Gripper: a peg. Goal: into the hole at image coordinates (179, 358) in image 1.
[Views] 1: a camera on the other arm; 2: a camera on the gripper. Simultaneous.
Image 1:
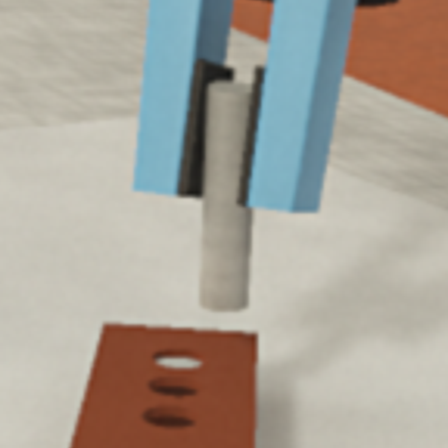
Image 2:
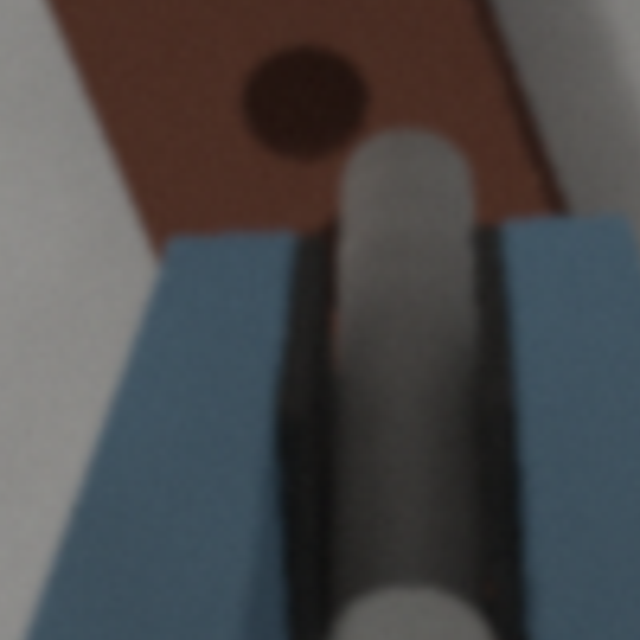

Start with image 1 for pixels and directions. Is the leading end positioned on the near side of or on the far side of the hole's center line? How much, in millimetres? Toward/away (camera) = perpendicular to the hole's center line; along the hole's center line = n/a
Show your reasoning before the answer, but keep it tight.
Image 1: leading end at (223, 304), hole at (179, 358)
Image 2: leading end at (407, 185), hole at (305, 104)
Let g be the gap along the axis, d the offset away from image 1's camera, and s the offset to the right in image 1
s ≈ 6.6 mm
In image 1 it looks 9.1 mm out along the axis: 0.94 g + 0.34 d = 9.1
In image 2 it looks 4.5 mm out along the axis: 0.54 g - 0.77 d - 0.34 s = 4.5
Solving: g = 10.2 mm, d = -1.6 mm
Answer: Near side, 1.6 mm
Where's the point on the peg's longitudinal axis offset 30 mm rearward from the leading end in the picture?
(232, 124)
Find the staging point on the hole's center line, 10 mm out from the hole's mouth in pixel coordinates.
(182, 300)
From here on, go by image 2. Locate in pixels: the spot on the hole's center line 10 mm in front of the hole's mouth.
(300, 194)
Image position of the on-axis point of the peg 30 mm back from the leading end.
(409, 558)
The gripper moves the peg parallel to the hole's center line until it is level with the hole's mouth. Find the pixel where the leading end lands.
(405, 93)
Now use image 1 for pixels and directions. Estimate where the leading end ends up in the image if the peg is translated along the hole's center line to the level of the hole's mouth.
(219, 363)
